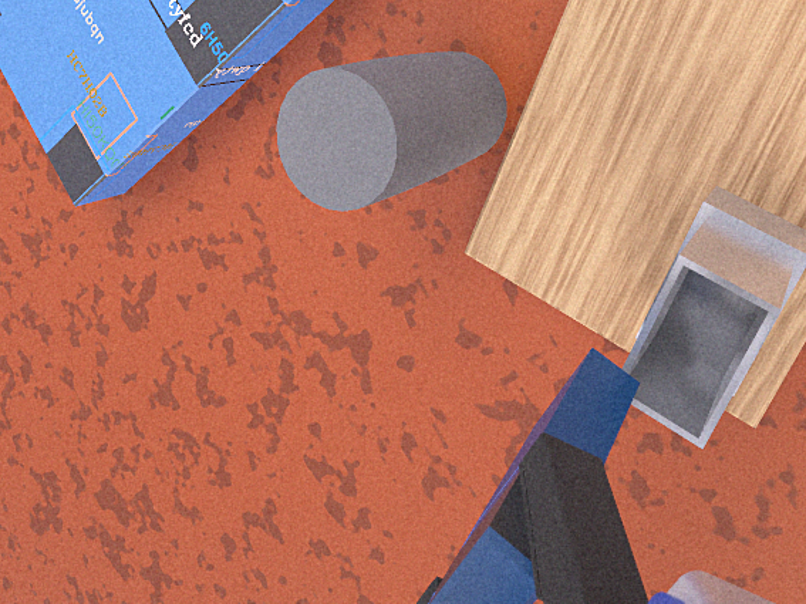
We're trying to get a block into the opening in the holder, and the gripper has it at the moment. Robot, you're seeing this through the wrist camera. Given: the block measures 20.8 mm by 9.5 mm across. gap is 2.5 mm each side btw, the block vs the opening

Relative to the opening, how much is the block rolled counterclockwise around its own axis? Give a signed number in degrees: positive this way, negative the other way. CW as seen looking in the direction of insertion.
-8.8

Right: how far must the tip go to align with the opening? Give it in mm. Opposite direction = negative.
16.7

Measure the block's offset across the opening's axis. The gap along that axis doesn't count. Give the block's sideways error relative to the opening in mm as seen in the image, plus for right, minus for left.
-16.7 mm

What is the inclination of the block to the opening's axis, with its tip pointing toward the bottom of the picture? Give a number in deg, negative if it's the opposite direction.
-6.4

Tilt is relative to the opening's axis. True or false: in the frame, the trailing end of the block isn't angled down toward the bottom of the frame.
False

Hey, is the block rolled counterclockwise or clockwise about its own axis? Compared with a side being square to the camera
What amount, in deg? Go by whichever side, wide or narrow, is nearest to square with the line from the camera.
clockwise, 7.4 degrees

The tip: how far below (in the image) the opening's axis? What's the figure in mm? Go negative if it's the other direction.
11.6

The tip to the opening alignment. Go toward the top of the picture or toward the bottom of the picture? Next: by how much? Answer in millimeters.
up, 11.6 mm

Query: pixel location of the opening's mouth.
(691, 352)

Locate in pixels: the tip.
(586, 402)

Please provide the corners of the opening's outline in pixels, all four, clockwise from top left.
(683, 265), (768, 311), (698, 438), (620, 389)

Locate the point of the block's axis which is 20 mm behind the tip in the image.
(549, 472)

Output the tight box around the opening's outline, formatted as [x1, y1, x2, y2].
[620, 265, 768, 438]

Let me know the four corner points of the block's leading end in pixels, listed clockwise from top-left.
(595, 351), (633, 380), (578, 450), (543, 422)

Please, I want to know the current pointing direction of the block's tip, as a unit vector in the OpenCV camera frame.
[0.44, -0.22, 0.87]

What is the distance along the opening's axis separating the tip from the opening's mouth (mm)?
2.5 mm

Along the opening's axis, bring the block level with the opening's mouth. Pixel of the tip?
(591, 396)
